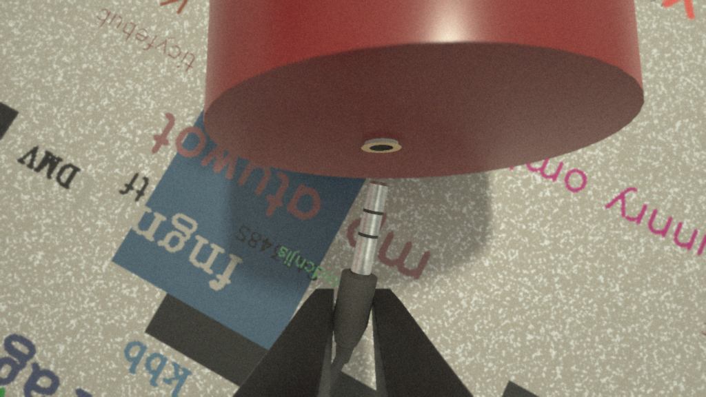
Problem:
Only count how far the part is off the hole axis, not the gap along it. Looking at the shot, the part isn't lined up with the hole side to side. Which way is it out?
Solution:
Left
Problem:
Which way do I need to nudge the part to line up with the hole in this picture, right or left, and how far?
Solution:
Right, 1 mm
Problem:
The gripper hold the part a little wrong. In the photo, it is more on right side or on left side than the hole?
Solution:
Left side
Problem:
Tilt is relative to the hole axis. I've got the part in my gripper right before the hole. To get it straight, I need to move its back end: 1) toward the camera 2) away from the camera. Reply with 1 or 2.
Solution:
1
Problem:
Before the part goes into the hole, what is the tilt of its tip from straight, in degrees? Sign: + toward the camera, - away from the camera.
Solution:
+9°
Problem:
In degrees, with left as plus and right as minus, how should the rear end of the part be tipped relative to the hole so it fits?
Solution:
-12°
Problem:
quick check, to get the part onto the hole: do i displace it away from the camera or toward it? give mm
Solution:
toward the camera, 10 mm
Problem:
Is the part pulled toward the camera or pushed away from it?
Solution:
pushed
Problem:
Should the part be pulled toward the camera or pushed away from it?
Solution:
pulled
